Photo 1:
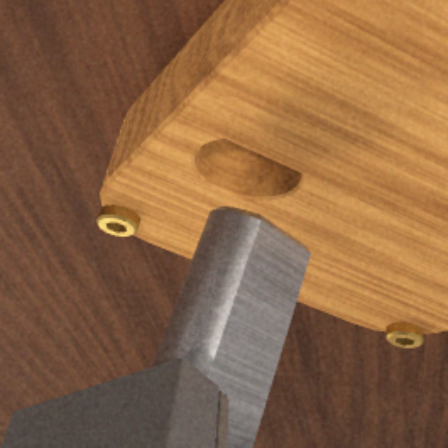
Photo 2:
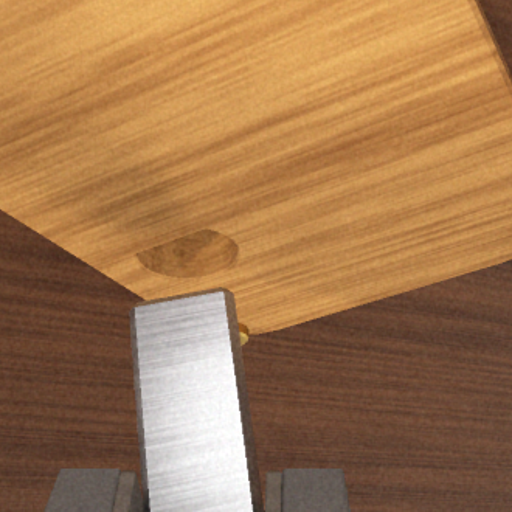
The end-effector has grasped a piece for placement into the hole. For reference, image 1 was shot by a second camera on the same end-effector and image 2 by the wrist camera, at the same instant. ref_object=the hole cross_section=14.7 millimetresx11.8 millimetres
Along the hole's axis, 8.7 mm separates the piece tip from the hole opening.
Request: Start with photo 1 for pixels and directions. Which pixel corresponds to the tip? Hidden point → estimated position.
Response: (263, 226)

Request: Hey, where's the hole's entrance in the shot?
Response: (247, 170)

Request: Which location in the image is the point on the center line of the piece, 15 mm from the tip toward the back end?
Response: (220, 355)

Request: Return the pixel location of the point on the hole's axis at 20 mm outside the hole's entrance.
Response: (219, 322)

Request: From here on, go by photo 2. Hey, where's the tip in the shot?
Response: (181, 298)

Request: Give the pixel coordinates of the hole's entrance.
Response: (187, 255)

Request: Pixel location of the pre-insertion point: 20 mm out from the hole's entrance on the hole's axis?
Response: (182, 398)

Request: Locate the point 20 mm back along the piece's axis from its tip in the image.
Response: (199, 467)

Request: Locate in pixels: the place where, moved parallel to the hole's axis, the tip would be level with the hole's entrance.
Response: (184, 240)

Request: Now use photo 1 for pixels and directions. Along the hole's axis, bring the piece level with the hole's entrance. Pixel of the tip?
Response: (273, 165)

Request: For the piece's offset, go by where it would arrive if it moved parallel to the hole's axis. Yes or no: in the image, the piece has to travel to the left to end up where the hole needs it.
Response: Yes

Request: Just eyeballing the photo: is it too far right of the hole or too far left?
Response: It's too far right.

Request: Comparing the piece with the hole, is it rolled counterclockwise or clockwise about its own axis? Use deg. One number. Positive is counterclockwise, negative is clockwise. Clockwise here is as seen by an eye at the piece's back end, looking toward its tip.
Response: -27.8

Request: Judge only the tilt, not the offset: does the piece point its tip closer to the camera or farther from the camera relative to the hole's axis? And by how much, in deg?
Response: closer, 15.8°

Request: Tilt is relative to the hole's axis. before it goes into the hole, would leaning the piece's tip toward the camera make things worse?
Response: yes

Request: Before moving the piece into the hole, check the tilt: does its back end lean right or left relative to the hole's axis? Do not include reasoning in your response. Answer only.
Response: left

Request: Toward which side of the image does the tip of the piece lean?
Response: Right

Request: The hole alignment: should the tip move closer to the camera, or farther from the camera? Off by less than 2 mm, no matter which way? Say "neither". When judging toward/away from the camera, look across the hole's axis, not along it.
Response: farther

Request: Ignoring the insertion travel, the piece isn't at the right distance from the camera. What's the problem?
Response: It's too close to the camera.
